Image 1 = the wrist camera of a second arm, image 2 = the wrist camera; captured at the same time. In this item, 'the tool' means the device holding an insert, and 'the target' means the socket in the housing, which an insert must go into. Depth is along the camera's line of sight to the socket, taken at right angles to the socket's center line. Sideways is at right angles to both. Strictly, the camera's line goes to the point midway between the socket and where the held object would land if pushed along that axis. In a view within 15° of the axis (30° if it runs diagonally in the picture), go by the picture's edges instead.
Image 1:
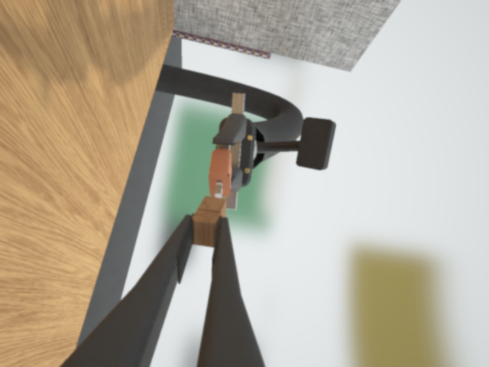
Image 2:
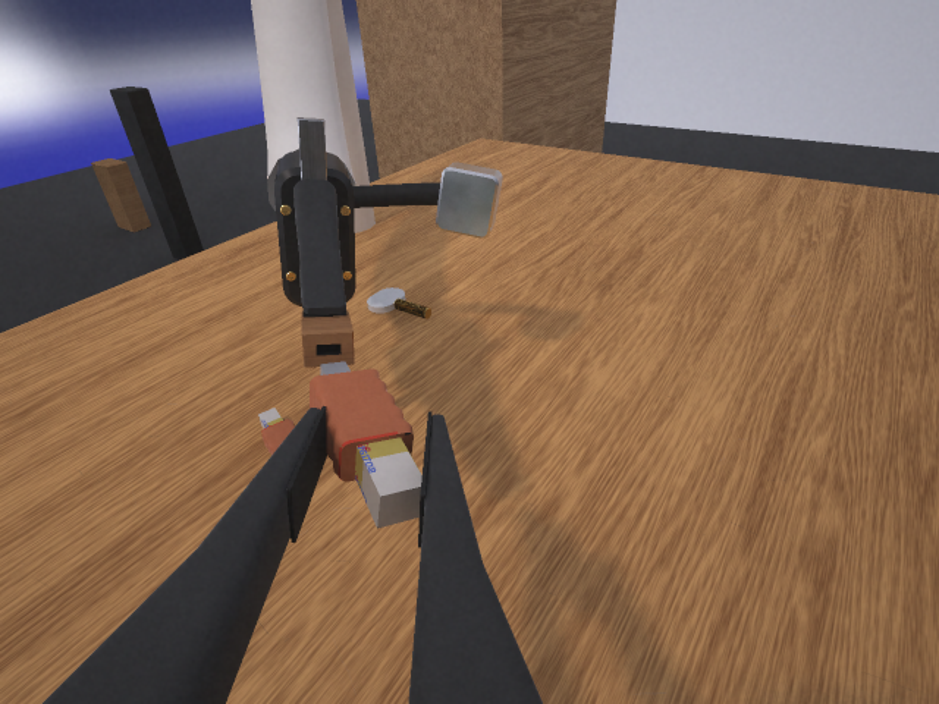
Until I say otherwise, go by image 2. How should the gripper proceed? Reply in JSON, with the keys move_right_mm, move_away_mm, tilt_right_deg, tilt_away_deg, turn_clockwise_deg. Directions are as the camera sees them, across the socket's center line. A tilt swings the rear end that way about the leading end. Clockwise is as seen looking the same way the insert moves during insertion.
{"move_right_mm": -0.5, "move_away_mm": -1.3, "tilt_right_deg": -11, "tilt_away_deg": -11, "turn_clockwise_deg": -3}
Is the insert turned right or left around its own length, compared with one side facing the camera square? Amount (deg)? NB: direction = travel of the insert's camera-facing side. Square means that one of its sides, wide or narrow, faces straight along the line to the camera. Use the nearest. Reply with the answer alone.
Right, 23 degrees
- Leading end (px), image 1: (218, 198)
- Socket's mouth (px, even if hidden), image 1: (215, 209)
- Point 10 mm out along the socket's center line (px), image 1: (219, 201)
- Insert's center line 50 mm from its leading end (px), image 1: (222, 155)
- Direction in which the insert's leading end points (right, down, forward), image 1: [0.01, 0.60, -0.80]
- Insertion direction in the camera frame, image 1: [-0.15, 0.41, -0.90]
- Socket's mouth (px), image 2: (328, 349)
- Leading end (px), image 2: (332, 367)
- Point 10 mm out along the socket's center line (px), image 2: (330, 361)
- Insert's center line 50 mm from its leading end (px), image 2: (387, 477)
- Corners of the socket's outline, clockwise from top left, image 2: (315, 345), (341, 343), (341, 354), (316, 355)
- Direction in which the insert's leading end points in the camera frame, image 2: [-0.45, -0.50, 0.74]
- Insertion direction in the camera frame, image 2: [-0.27, -0.37, 0.89]
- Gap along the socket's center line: 12 mm
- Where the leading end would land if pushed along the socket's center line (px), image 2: (330, 353)
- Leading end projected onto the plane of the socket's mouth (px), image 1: (213, 208)
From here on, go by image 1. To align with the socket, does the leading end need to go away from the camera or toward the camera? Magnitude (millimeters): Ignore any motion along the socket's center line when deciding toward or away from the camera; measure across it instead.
0 mm
